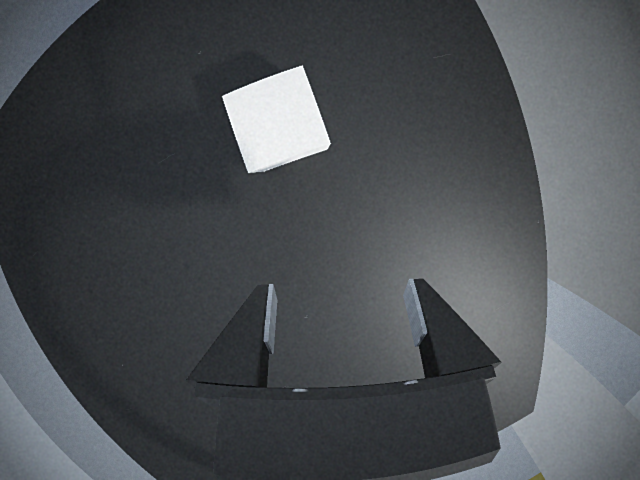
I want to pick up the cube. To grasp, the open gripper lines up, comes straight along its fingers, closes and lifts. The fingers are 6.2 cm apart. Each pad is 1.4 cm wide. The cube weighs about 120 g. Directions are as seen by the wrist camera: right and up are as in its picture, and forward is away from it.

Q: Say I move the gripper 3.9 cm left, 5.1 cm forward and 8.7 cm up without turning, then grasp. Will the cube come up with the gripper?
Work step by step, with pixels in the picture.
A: Open fingertips: (233, 148) and (323, 143)
Their height above the table: 2.5 cm
Way in: a finger hits the cube at (325, 145).
Answer: No

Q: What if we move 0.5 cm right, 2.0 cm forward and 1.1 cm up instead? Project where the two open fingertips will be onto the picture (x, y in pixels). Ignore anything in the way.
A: (289, 265) and (403, 261)

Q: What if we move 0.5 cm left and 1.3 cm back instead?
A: (258, 297) and (403, 292)
